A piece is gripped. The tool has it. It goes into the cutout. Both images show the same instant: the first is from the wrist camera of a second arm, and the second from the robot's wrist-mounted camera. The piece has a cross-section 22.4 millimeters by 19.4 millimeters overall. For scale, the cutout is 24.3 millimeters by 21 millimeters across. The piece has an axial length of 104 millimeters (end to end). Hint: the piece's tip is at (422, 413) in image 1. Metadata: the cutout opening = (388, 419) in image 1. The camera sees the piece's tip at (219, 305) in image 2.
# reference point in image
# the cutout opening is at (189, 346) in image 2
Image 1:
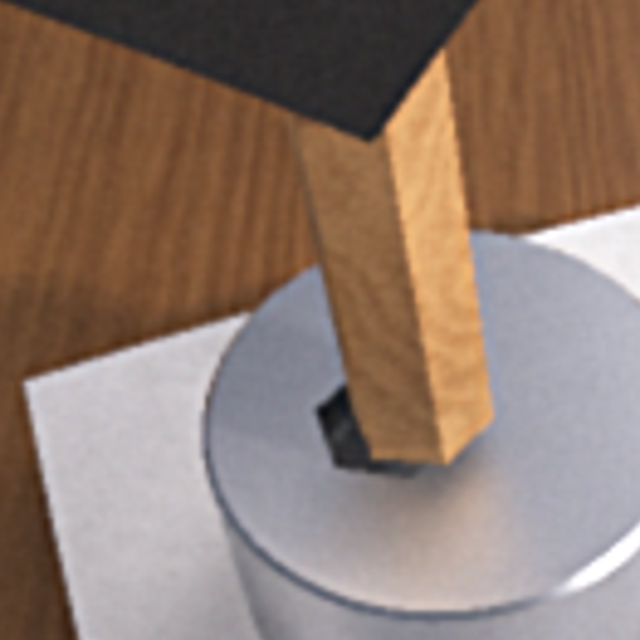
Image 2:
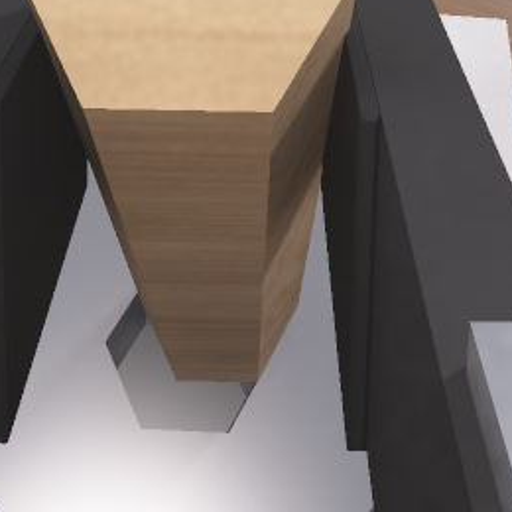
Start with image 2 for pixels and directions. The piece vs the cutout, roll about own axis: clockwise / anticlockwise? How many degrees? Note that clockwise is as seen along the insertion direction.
1° anticlockwise
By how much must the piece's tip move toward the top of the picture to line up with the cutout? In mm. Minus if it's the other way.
-4.6
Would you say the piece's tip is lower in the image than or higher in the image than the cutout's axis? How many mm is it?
4.6 mm higher
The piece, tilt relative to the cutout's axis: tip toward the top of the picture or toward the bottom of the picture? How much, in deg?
2° up
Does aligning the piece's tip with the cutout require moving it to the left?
Yes
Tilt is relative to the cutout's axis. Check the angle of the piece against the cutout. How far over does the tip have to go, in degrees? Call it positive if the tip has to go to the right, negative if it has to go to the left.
-6°
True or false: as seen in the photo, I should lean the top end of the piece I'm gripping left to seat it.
False
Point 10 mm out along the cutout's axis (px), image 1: (383, 380)
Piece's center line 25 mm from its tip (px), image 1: (400, 295)
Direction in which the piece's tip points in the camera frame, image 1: [0.06, 0.58, 0.81]
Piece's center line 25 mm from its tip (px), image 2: (215, 262)
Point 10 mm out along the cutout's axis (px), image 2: (194, 330)
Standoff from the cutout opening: 4.0 mm
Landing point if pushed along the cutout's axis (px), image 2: (217, 312)
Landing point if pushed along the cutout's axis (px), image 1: (424, 429)
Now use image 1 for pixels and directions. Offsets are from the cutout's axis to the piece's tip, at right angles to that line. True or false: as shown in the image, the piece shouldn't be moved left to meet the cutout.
False
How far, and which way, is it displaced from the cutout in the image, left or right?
5.4 mm right
